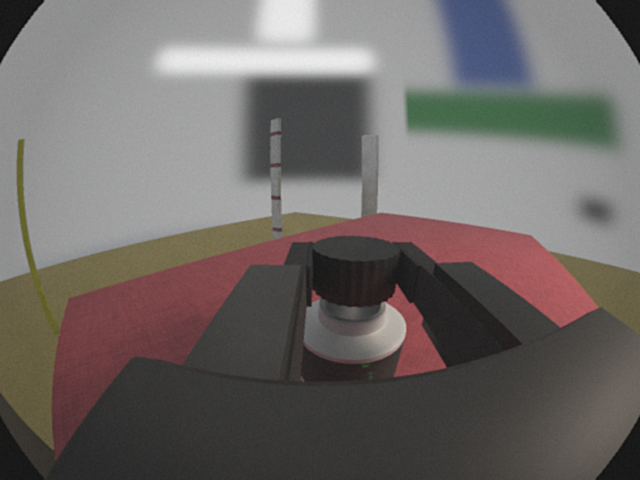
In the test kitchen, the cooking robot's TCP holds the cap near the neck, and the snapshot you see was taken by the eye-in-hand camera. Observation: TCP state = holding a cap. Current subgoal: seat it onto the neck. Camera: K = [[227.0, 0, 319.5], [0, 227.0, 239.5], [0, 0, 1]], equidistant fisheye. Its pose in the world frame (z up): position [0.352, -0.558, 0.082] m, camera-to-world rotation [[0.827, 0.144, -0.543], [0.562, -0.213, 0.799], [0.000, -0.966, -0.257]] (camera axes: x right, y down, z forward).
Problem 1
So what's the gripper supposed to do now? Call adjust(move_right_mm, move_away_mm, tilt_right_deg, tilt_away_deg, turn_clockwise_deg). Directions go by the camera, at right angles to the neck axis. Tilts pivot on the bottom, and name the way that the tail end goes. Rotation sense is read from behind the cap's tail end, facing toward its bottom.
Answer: adjust(0.0, 0.0, 0, 0, 0)

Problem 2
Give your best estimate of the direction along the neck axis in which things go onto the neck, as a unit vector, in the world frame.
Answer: [0.00, 0.00, -1.00]

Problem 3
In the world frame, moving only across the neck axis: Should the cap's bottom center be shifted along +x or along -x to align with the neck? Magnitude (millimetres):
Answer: 0 mm

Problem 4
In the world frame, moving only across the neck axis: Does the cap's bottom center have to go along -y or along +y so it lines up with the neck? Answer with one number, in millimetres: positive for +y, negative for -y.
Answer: 0

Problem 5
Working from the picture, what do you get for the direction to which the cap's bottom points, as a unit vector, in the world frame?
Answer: [0.00, 0.00, -1.00]

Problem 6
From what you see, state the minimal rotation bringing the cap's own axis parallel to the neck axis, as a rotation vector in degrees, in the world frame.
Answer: [0, 0, 0]

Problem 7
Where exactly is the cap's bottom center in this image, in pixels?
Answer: (354, 285)

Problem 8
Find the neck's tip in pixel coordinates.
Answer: (352, 303)

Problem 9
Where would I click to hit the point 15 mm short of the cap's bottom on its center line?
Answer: (355, 262)

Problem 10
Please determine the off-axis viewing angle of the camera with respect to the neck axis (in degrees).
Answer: 59.3

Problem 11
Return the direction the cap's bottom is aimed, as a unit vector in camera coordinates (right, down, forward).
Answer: [0.00, 0.97, 0.26]

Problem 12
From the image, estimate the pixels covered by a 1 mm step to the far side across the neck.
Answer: 0.8

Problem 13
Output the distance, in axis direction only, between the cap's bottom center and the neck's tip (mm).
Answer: 12

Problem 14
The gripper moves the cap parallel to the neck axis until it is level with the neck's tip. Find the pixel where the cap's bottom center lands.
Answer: (352, 303)

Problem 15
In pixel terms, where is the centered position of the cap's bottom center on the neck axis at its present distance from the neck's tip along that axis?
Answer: (354, 285)

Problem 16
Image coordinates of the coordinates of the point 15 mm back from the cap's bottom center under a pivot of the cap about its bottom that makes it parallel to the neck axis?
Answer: (355, 262)
